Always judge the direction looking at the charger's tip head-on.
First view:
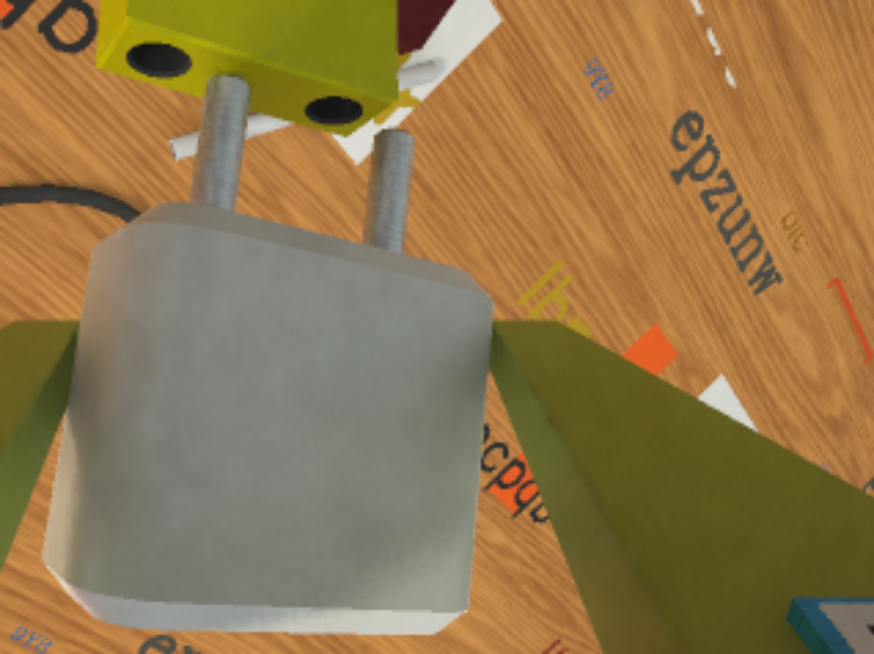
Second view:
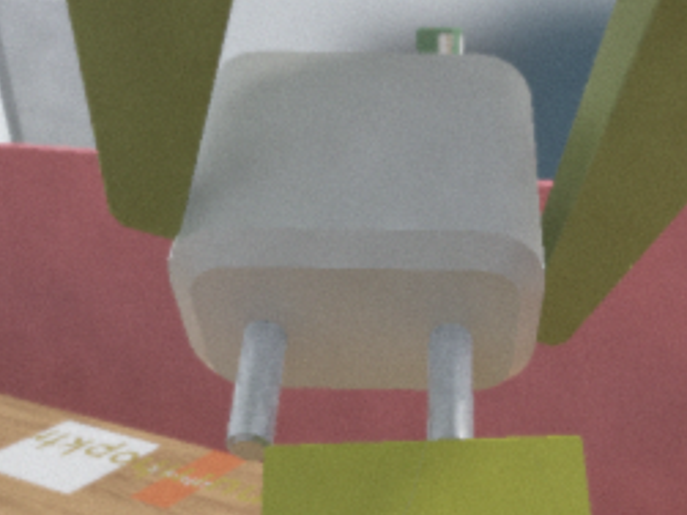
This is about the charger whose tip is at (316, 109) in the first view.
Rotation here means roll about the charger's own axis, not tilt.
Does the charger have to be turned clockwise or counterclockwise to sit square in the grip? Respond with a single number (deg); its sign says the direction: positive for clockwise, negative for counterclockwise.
27

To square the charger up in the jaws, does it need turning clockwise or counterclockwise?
Clockwise
